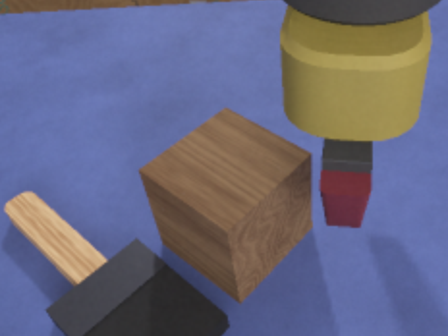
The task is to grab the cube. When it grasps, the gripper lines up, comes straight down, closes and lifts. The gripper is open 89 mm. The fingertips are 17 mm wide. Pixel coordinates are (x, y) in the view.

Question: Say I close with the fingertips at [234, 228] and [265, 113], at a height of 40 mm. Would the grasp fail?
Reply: Yes.
